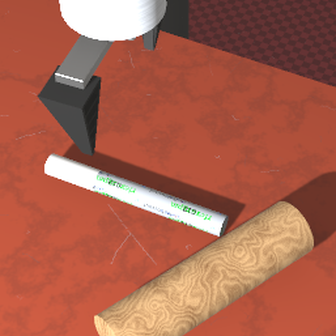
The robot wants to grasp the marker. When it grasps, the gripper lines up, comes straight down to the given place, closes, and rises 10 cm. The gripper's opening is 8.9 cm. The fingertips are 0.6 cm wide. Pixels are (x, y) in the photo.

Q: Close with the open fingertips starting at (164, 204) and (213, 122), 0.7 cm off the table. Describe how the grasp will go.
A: A finger hits the marker on the way in.
